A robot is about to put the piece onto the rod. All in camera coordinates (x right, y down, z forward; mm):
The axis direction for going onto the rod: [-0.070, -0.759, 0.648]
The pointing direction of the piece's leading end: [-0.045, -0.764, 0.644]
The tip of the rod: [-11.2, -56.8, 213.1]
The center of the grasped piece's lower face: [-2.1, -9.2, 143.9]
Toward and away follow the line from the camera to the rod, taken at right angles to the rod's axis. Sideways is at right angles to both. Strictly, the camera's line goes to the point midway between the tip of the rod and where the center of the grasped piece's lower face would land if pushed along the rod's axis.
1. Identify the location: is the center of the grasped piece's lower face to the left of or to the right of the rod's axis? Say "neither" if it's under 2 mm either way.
right

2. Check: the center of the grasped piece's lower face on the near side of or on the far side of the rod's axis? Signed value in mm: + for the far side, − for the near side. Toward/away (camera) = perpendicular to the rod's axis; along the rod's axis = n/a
-21.6

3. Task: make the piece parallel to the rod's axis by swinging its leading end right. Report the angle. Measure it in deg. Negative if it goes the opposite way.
-1
